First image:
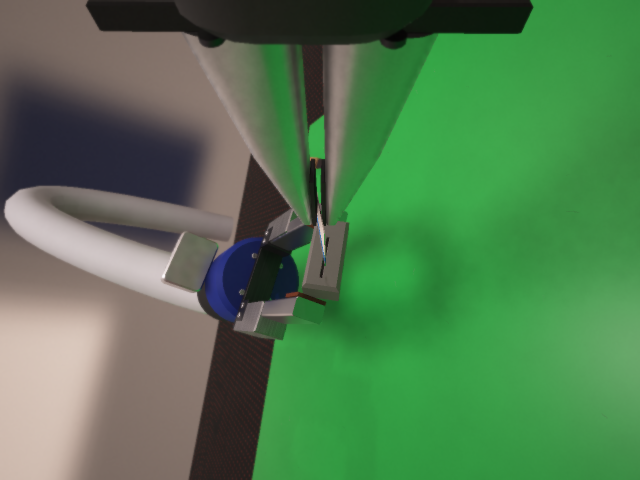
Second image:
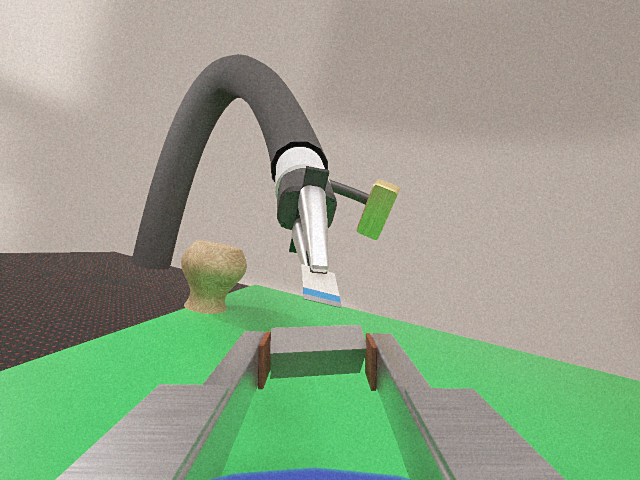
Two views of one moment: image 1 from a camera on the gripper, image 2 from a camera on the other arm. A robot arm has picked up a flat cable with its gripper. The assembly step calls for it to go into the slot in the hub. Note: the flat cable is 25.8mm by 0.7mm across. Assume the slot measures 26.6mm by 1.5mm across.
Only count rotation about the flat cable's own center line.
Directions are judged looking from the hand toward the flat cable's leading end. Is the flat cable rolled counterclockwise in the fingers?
yes
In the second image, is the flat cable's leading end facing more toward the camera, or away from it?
toward
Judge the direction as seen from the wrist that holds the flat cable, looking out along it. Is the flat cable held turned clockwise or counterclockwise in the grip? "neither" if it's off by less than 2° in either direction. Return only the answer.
counterclockwise
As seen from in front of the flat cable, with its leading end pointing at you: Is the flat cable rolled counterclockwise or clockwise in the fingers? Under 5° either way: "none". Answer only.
clockwise
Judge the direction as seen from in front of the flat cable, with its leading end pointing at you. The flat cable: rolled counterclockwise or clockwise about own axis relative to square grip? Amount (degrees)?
clockwise, 11°
